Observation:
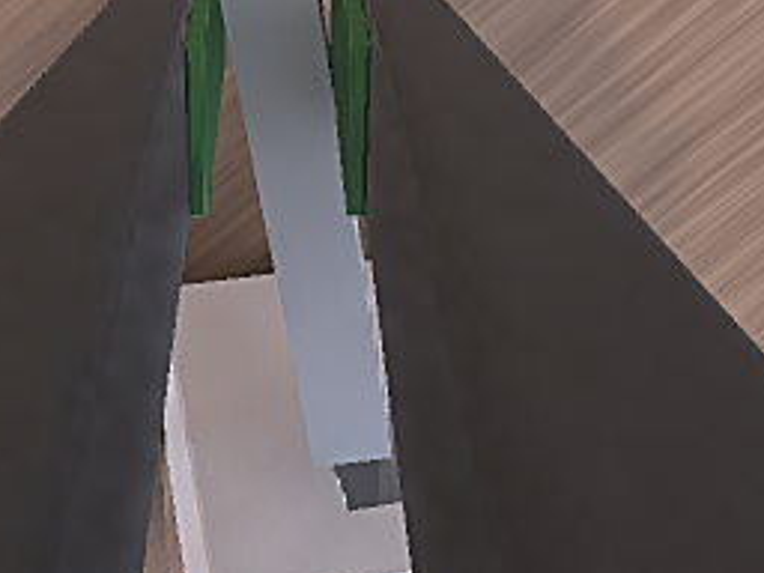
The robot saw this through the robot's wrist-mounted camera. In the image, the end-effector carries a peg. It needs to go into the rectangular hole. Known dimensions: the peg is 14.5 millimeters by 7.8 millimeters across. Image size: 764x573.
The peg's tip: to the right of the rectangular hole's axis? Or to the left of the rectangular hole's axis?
left
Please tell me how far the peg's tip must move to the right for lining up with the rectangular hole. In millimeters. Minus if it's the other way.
2.2
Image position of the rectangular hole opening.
(366, 448)
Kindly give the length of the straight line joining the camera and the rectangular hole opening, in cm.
12.8 cm
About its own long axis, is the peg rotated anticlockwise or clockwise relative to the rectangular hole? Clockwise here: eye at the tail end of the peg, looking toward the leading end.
clockwise
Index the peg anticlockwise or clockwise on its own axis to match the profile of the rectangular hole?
anticlockwise
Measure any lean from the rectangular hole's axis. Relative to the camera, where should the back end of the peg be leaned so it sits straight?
Away from the camera
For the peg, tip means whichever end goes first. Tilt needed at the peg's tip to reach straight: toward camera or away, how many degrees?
Toward, 4°
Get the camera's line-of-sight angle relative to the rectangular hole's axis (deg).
46
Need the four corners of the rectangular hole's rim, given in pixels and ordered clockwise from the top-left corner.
(314, 407), (382, 396), (424, 495), (349, 508)
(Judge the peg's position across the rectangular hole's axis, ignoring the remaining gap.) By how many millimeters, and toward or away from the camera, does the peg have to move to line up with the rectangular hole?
1.4 mm away from the camera.
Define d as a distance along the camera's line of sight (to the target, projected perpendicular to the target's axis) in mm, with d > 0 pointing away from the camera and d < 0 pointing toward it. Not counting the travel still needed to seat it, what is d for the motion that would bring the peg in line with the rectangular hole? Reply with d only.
1.4
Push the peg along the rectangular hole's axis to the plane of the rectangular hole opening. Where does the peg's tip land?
(346, 457)
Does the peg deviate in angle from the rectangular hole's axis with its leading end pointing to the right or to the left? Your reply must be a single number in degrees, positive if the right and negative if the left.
9
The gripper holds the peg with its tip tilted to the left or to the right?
The tip is tilted to the right.
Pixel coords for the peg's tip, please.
(348, 406)
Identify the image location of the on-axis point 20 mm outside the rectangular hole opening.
(372, 295)
